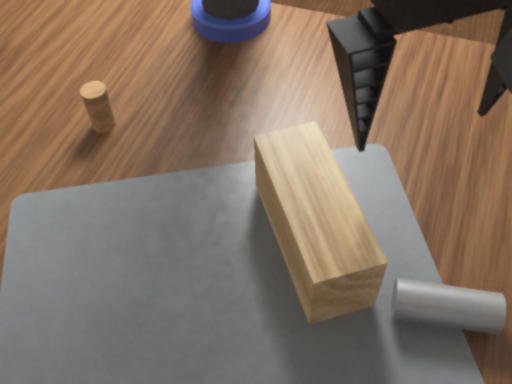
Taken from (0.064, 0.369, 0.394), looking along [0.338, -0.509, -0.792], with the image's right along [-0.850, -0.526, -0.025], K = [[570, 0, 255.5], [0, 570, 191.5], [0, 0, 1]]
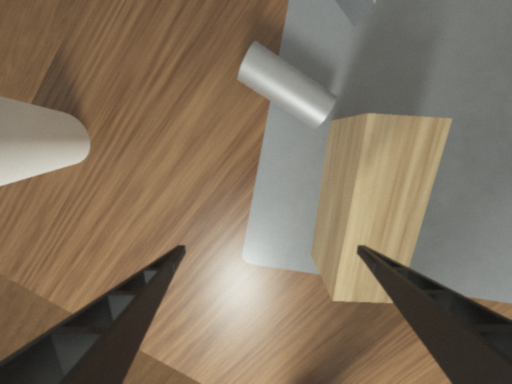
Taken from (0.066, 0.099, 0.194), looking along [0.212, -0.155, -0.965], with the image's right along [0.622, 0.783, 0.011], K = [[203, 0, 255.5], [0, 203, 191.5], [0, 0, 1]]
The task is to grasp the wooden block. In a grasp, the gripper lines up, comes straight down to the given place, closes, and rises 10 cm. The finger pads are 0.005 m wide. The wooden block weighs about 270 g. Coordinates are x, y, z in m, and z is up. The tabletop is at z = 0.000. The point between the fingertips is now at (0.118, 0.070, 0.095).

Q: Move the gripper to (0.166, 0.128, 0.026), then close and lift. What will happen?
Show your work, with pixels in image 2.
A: Open fingertips: (297, 207) and (403, 207)
Their height above the table: 0.026 m
Way in: clear.
The fingers overlap it by 0.037 m from their tips.
Width at the pads: 0.053 m
Once gripped, the pads press on it head-on.
Weight: about 270 g
Center of mass: (362, 206), 0.006 m horizontally from the middle of where it's gripped
The pads can hold that.
Answer: It's held firmly, and lifts cleanly.
